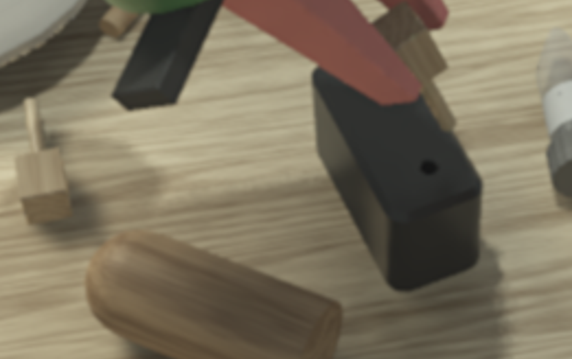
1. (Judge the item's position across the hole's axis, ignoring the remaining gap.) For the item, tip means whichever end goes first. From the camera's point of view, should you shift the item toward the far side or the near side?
The near side
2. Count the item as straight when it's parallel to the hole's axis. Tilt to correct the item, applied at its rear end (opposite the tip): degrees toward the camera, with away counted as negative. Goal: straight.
-2°
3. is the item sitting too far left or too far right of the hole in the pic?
too far right
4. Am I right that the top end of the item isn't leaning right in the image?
Yes
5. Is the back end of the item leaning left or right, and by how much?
Left, 20°
